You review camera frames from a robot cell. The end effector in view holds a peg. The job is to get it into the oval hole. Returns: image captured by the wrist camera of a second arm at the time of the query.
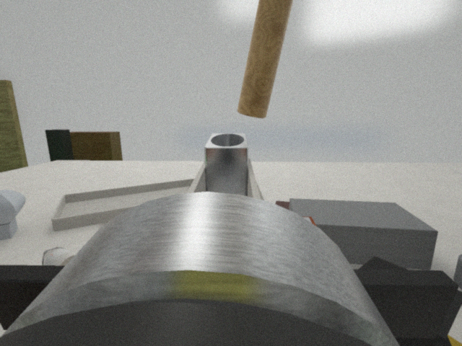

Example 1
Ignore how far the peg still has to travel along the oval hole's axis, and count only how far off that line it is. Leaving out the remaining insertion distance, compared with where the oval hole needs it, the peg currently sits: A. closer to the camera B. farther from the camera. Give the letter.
B
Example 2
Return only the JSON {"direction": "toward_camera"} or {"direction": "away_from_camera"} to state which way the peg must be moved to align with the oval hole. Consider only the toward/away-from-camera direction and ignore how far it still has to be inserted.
{"direction": "toward_camera"}
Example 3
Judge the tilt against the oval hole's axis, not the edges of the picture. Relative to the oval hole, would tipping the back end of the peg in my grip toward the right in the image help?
No
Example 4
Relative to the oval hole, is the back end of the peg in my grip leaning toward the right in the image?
Yes
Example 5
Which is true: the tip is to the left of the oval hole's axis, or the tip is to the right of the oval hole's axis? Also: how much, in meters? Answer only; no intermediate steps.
0.015 m right
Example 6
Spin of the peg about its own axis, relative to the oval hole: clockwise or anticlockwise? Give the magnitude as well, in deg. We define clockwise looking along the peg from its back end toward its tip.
2° clockwise
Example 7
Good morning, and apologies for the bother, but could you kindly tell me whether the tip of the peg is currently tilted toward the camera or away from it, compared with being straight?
Toward
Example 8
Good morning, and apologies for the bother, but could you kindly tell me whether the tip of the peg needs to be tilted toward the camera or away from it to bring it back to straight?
Away
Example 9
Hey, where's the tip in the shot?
(251, 115)
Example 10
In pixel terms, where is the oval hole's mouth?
(227, 139)
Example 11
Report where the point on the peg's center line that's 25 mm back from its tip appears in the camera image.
(259, 76)
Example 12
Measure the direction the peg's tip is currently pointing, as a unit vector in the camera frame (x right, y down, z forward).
[-0.19, 0.94, 0.29]
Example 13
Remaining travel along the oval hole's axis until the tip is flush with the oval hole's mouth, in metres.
0.014 m
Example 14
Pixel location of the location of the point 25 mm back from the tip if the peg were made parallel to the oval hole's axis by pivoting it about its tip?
(252, 75)
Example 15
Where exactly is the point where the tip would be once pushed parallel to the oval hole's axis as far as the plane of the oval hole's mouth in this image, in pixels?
(250, 135)
